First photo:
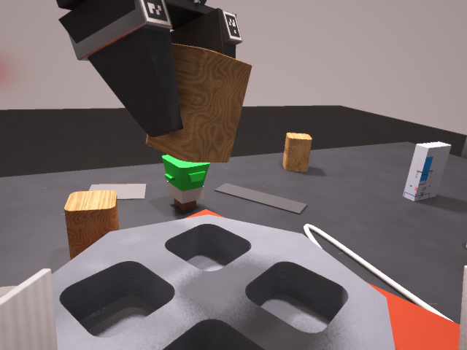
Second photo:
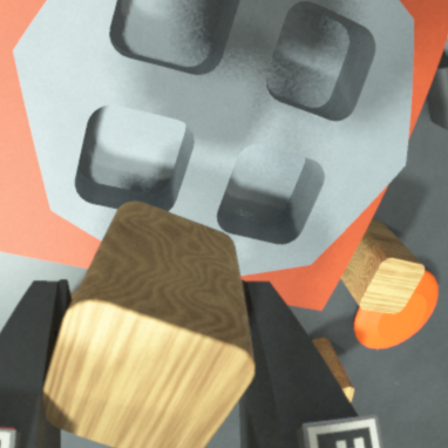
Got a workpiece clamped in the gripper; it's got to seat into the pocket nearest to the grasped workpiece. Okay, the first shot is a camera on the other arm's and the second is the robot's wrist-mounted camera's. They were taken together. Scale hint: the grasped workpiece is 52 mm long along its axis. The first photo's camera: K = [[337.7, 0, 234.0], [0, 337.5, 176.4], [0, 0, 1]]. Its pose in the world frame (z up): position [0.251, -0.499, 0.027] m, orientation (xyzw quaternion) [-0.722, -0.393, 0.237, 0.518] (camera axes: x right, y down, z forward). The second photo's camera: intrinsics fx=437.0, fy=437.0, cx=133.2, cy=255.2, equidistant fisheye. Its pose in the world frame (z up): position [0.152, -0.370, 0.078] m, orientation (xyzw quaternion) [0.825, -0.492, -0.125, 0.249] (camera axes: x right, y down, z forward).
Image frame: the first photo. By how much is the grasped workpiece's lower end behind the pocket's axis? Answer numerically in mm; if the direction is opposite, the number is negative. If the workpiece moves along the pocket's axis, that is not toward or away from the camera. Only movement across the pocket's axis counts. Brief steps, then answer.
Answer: The first photo: leading end at (187, 152), pocket at (208, 244)
The second photo: leading end at (161, 270), pocket at (133, 163)
Let g be the gap along the axis, d the offset away from the first photo's camera, and s the offset to the right in the first photo
s ≈ -13.4 mm
In the first photo it looks 48.4 mm out along the axis: 0.85 g + 0.53 d + 0.02 s = 48.4
In the second photo it looks 4.5 mm across the axis (right is positive): -0.91 d - 0.41 s = 4.5
Solving: g = 56.6 mm, d = 1.1 mm
So: 1.1
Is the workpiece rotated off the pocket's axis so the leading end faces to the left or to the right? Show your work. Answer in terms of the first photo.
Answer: Leading end at (187, 152)
50 mm back along its center line: (207, 57)
If it were straight, that would be at (189, 54)
The difference has a component of 18.3 px to the right
At about 2.03 px/mm, that's 18.3 / 2.03 = 9.0 mm
Its rear end leans asin(9.0 / 50) = 10° that way, so its leading end points to the left
So: left
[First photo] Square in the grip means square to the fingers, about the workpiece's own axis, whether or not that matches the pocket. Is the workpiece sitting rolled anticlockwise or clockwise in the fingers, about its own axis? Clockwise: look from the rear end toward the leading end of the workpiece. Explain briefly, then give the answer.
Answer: Across its leading end, its midline runs from (160, 151) to (211, 153)
Square in the fingers, that would run from (168, 154) to (204, 150)
So it's rolled about 18° clockwise
So: clockwise
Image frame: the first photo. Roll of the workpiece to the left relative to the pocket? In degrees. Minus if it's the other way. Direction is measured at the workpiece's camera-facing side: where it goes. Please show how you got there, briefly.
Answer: Across its leading end, its midline runs from (160, 151) to (211, 153)
Matched to the pocket, that would run from (161, 152) to (209, 152)
So it's rolled about 4° to the left
So: 4
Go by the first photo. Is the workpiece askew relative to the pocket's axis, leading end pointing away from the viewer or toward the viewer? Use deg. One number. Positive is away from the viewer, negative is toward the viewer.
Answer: -5
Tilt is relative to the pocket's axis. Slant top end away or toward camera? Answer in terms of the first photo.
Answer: toward
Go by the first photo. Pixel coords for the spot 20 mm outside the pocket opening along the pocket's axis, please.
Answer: (210, 214)
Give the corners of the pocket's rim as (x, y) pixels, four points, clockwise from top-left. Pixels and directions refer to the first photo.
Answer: (158, 244), (207, 220), (257, 245), (209, 275)
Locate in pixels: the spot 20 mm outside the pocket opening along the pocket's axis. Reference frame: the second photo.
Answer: (135, 182)
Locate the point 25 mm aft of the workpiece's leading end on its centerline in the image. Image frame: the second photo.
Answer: (152, 318)
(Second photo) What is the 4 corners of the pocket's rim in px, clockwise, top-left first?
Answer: (92, 99), (200, 126), (169, 220), (70, 199)
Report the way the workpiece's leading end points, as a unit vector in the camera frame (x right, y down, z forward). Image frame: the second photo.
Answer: [0.13, -0.43, 0.89]
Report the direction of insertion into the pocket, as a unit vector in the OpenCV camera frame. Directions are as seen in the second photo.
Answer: [-0.04, -0.53, 0.84]
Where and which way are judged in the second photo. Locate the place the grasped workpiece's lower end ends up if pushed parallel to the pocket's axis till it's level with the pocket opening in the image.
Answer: (147, 191)
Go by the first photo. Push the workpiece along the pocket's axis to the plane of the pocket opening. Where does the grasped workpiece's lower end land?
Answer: (186, 243)
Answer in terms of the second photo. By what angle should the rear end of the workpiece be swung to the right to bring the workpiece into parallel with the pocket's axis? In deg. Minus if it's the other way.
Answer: 9
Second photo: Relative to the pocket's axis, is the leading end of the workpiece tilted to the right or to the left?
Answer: right
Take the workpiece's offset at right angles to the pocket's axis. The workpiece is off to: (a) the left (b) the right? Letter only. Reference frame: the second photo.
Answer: b
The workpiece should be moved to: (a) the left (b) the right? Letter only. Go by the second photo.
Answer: a
